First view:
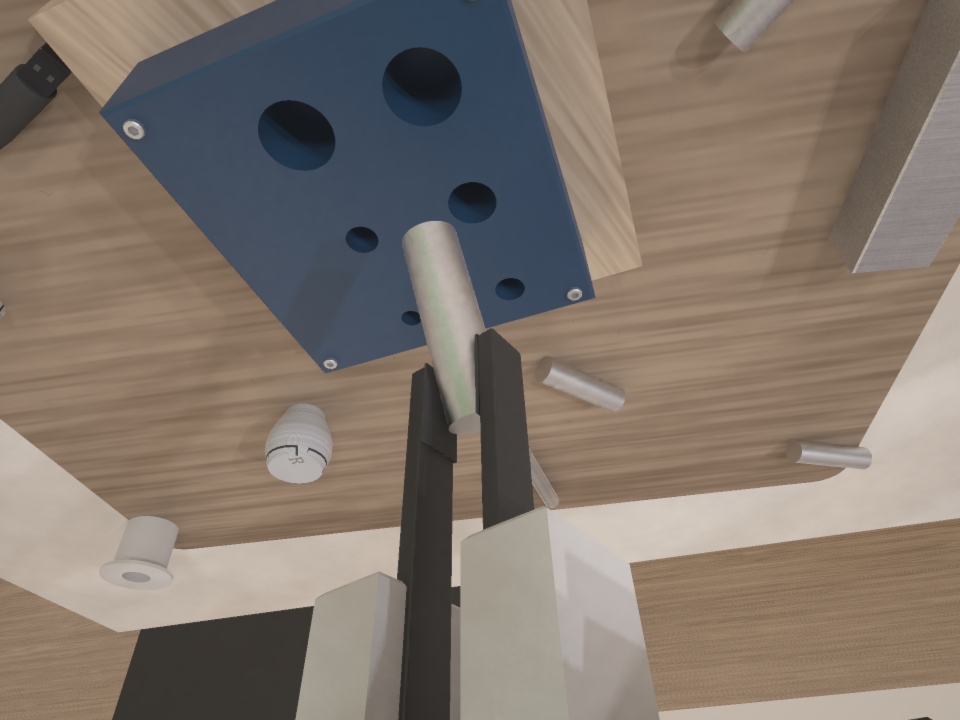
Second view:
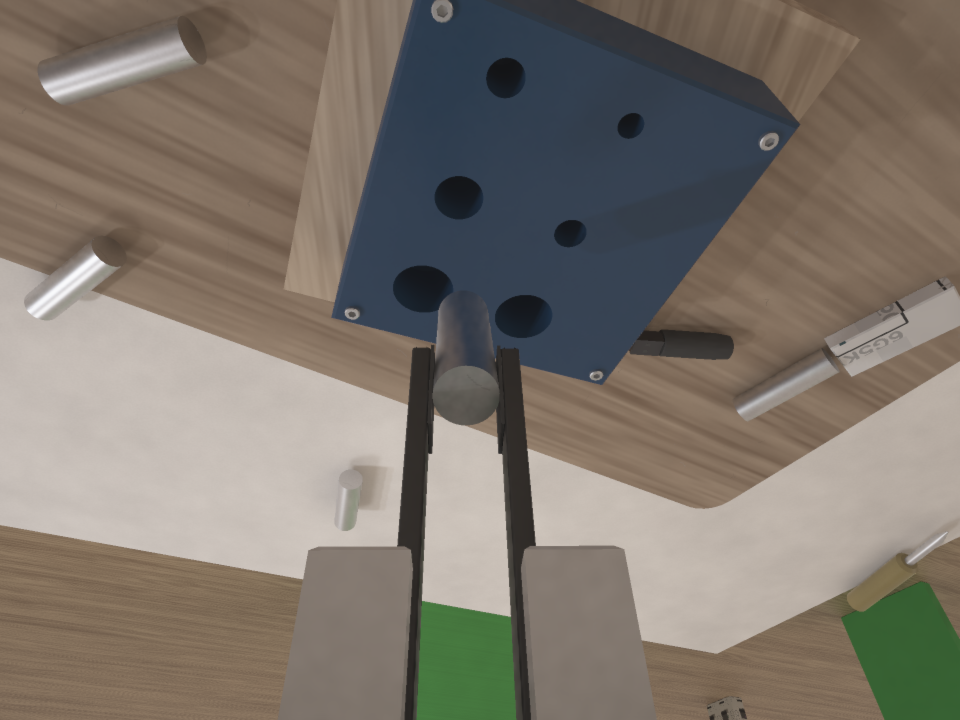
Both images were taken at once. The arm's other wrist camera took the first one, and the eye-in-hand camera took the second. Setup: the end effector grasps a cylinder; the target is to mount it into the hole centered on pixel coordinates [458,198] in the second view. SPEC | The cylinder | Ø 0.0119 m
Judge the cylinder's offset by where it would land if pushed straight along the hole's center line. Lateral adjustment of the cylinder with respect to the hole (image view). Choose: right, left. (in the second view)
Left
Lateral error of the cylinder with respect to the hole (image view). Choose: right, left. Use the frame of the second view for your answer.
Right
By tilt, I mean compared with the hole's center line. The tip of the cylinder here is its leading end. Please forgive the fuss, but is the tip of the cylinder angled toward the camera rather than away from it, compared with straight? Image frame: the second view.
No
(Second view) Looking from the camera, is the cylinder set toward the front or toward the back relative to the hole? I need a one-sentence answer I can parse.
It is set toward the back.
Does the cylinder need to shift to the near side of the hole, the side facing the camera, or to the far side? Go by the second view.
near
